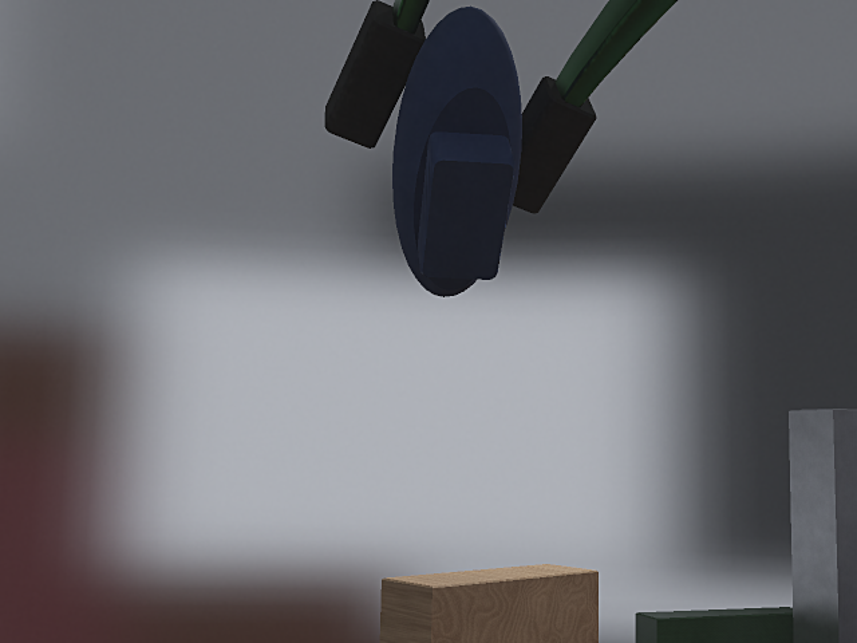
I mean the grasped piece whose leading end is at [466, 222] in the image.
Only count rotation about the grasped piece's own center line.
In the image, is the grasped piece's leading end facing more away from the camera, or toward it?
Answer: toward
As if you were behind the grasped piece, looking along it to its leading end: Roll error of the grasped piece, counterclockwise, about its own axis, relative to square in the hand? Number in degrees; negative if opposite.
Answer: -20
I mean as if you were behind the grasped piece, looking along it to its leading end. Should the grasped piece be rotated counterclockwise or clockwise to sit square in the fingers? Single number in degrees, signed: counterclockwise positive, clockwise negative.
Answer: 20
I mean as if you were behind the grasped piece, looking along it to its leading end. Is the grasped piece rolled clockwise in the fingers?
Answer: yes
